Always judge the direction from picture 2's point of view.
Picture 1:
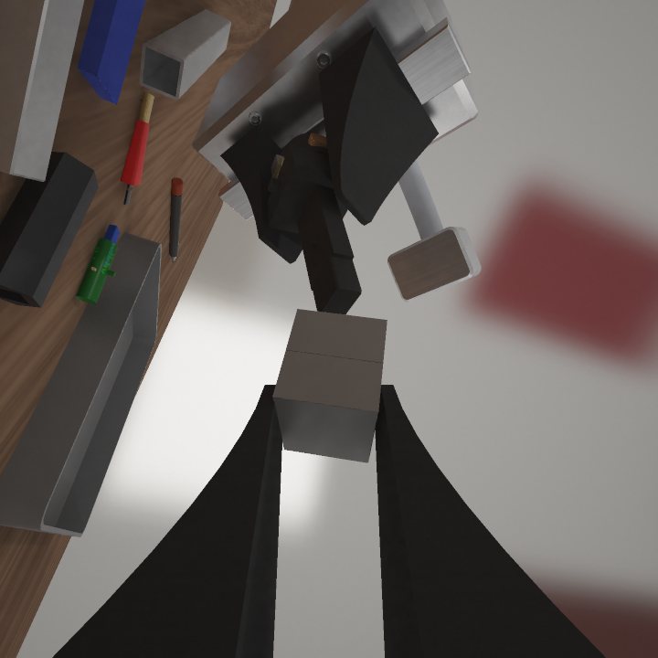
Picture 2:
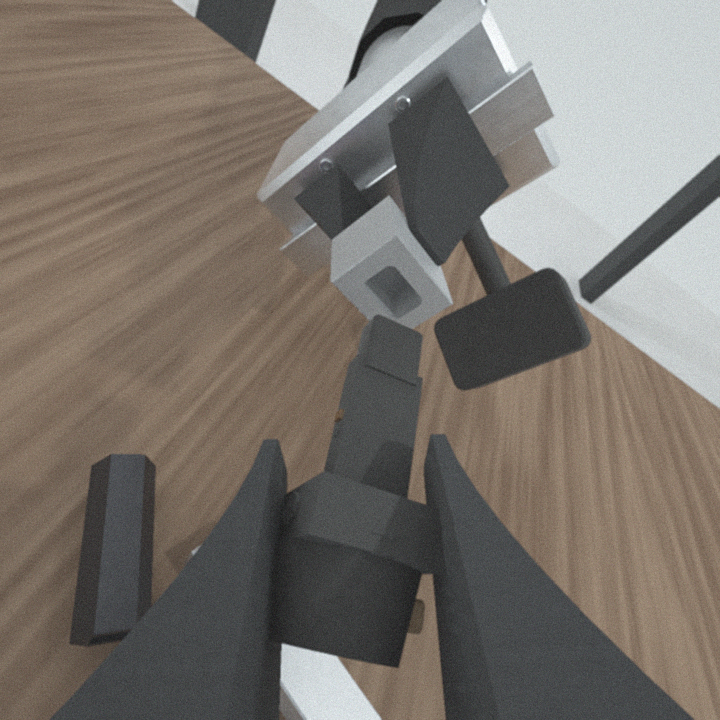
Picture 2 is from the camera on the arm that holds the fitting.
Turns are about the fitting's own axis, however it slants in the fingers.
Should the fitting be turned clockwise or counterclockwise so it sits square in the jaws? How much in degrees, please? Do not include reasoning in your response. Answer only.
25 deg counterclockwise
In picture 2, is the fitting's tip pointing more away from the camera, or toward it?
away
